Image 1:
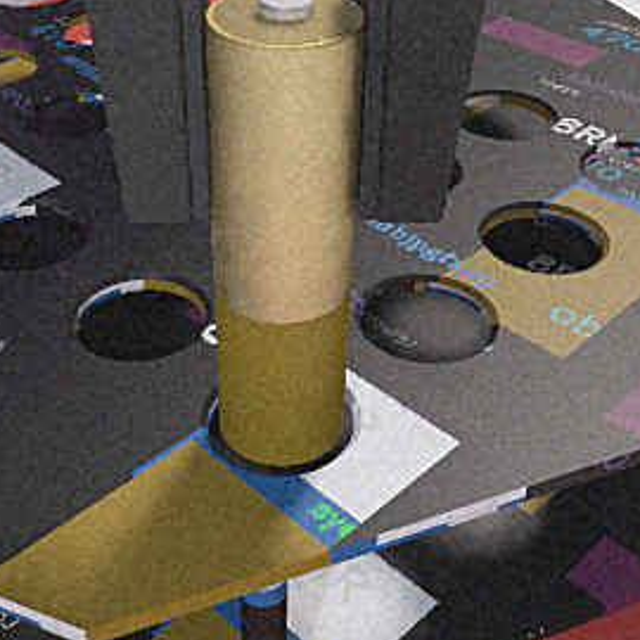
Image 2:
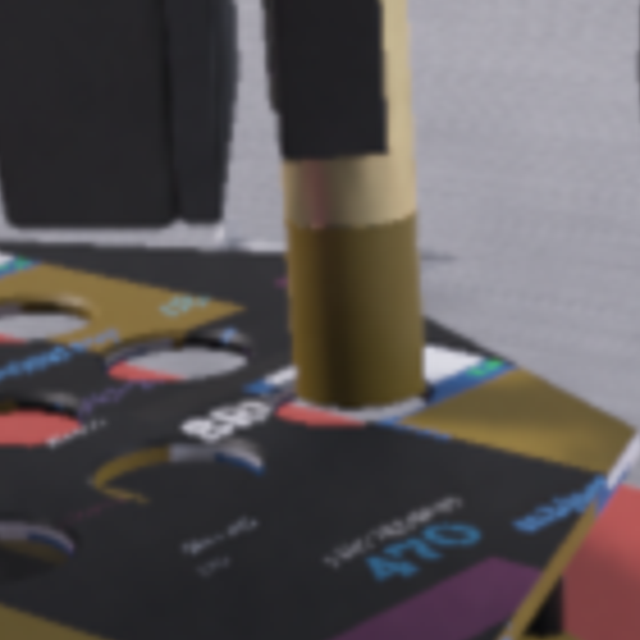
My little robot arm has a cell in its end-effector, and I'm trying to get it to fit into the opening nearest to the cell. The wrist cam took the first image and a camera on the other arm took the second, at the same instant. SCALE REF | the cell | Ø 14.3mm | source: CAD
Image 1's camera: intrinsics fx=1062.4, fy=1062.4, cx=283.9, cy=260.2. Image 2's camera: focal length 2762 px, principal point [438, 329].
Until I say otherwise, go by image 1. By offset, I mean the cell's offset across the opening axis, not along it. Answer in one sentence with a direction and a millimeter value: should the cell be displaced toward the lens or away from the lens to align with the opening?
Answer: It should be displaced 1.2 mm away from the lens.
